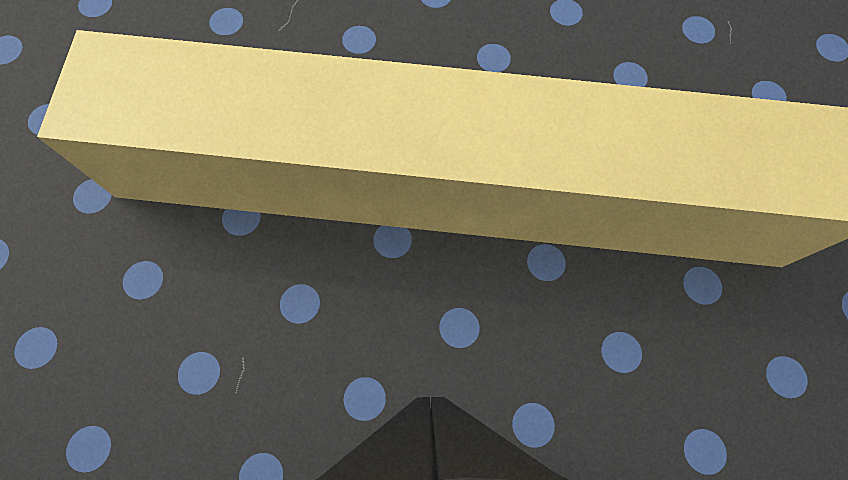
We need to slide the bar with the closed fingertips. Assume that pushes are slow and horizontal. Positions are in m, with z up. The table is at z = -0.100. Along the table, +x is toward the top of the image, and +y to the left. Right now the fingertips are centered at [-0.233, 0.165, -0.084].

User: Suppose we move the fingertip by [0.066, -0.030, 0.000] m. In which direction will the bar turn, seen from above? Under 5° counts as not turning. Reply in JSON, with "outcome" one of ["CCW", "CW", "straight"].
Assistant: {"outcome": "CCW"}
